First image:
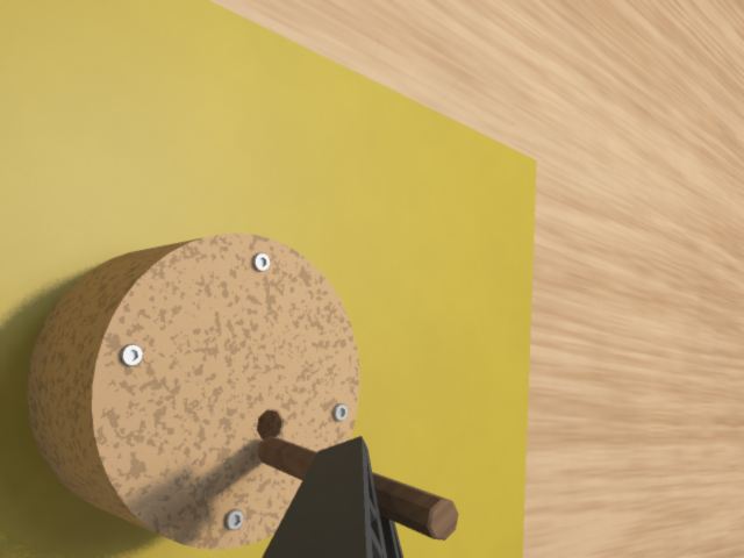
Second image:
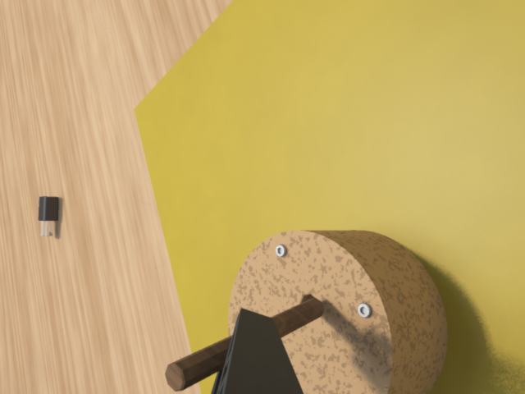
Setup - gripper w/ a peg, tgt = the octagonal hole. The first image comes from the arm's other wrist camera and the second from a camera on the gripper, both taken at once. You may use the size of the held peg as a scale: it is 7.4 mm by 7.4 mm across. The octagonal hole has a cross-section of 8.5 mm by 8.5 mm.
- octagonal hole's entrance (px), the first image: (270, 425)
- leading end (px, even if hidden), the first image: (269, 449)
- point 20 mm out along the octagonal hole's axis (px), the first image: (314, 432)
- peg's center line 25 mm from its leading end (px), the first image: (313, 467)
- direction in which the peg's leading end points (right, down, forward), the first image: [-0.56, 0.04, 0.83]
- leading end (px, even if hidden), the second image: (316, 307)
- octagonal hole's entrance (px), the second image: (308, 305)
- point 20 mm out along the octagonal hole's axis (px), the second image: (275, 311)
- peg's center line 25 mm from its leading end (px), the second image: (279, 325)
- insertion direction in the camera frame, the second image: [0.70, 0.05, 0.72]
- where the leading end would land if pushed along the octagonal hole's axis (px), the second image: (322, 306)
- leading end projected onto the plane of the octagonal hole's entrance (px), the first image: (261, 448)

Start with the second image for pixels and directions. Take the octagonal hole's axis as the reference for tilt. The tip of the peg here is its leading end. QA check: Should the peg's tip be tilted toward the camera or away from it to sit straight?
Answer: The tip should be tilted 5° toward the camera.

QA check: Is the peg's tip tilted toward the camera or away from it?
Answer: The tip is tilted 5° away from the camera.

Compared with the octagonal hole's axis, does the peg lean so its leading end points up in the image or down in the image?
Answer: up

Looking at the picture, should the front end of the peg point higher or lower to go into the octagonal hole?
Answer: lower

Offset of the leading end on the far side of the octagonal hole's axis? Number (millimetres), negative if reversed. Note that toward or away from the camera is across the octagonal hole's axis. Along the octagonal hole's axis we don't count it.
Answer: -6.6

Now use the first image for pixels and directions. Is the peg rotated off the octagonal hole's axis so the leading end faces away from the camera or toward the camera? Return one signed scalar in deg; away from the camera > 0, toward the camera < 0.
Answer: 9

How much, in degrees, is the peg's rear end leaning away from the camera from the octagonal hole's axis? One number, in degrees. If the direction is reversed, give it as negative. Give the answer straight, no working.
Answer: -9

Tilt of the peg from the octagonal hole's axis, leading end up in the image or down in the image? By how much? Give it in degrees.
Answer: up, 4°

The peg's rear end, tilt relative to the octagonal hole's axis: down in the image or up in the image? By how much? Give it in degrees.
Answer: down, 4°
